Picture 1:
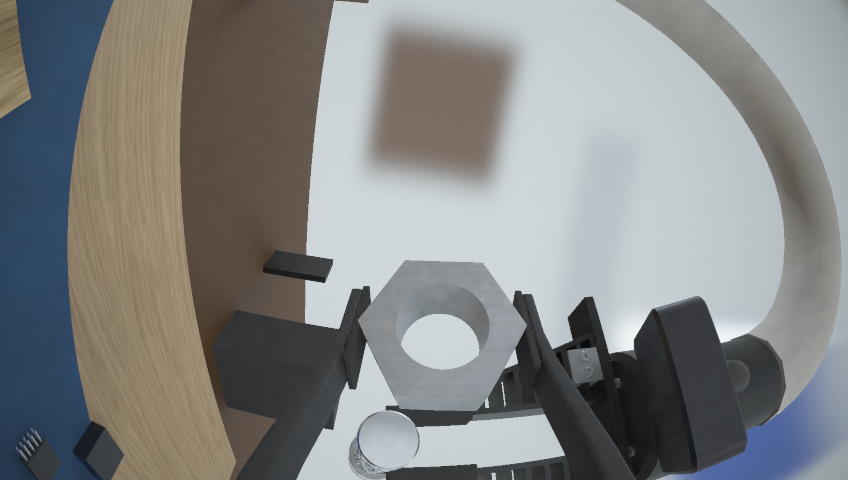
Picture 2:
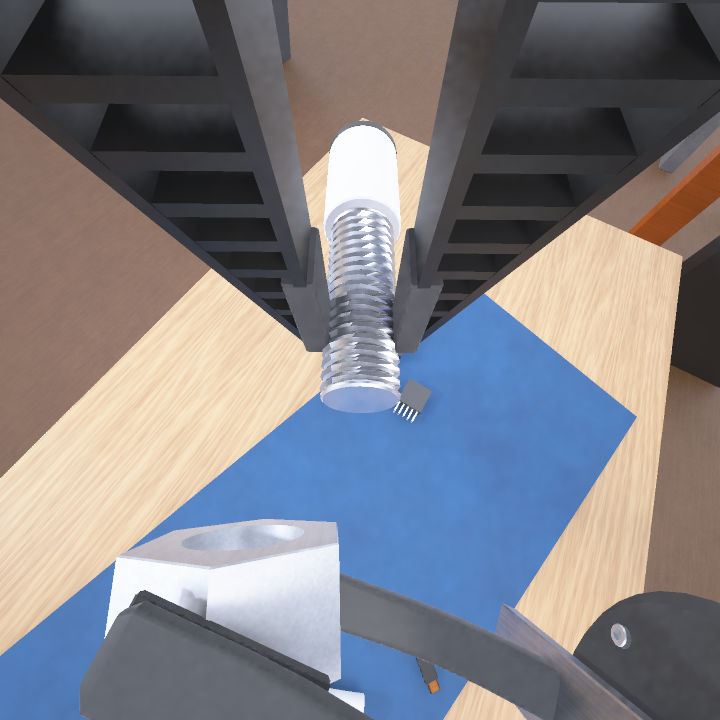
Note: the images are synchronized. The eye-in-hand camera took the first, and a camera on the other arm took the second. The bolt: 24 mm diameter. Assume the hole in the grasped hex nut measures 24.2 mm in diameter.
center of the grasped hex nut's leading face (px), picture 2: [245, 535]
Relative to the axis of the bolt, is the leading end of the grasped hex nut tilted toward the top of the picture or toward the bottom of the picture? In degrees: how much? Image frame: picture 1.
up, 3.0°
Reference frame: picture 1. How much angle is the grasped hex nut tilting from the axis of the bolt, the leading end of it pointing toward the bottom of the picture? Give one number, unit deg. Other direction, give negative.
-3.0
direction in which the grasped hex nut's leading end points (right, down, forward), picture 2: [-0.03, -0.96, 0.28]
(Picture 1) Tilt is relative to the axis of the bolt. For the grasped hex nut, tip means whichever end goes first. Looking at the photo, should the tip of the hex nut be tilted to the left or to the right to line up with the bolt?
To the left.
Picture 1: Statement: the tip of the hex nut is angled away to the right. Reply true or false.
true
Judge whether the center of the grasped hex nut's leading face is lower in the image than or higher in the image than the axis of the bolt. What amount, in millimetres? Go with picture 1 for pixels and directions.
higher, 24.1 mm
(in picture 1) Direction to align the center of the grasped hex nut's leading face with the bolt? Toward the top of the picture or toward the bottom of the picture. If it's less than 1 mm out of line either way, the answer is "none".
down
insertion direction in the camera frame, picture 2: [0.01, -0.89, 0.46]
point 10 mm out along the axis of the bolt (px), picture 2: [359, 435]
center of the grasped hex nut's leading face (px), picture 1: [440, 349]
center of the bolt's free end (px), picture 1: [388, 439]
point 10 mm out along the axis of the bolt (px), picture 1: [391, 436]
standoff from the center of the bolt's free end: 34.8 mm
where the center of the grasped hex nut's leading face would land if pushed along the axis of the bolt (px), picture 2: [268, 382]
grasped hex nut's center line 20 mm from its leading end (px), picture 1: [442, 324]
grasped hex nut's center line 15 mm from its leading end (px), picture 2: [241, 619]
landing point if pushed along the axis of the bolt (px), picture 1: [419, 380]
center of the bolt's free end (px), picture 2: [360, 400]
